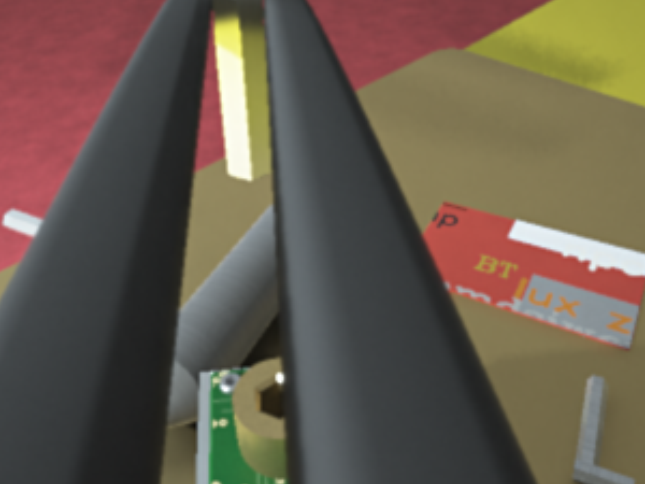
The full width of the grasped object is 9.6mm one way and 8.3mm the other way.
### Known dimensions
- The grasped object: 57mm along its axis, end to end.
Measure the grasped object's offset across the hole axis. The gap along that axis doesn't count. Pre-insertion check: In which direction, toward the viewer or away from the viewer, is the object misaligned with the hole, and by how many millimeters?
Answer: Toward the viewer, 4.6 mm
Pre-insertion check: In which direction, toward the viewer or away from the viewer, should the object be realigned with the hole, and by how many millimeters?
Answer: Away from the viewer, 4.6 mm
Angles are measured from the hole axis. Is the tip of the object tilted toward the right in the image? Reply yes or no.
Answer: no
